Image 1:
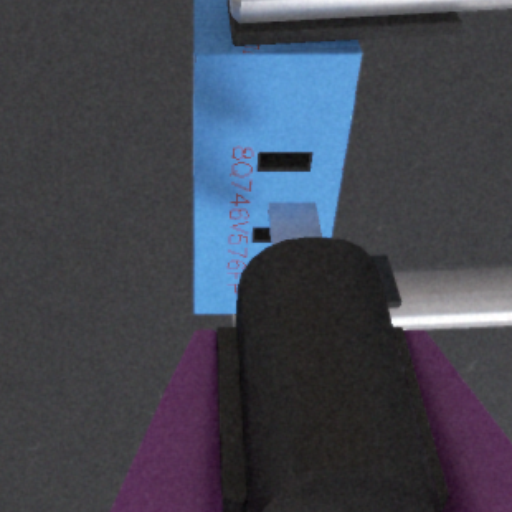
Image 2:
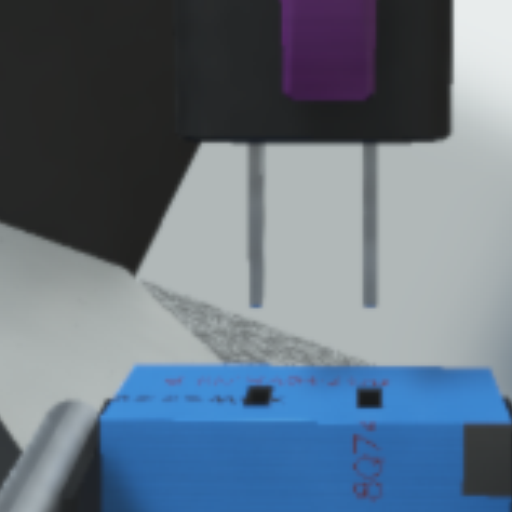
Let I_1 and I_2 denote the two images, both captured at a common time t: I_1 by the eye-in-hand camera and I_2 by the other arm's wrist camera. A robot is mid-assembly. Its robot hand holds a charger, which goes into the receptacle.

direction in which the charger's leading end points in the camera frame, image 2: [0.00, 0.99, 0.14]
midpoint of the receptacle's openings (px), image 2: (313, 396)
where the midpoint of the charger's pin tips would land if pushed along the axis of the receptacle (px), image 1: (280, 200)
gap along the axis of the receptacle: 11 mm
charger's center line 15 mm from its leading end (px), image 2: (313, 171)
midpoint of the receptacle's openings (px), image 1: (280, 200)
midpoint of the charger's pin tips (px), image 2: (313, 302)
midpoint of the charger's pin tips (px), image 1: (286, 244)

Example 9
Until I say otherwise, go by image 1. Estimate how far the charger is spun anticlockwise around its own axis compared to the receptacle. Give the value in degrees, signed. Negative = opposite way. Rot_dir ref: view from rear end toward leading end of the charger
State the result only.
0
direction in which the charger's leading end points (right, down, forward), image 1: [0.00, -0.75, 0.66]

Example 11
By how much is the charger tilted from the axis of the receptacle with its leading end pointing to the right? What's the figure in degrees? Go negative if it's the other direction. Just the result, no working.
0

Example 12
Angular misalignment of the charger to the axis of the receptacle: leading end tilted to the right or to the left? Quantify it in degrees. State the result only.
0°
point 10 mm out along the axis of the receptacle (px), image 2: (313, 311)
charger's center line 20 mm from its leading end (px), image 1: (300, 343)
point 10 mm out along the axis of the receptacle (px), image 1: (286, 240)
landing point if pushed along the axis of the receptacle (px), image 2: (313, 396)
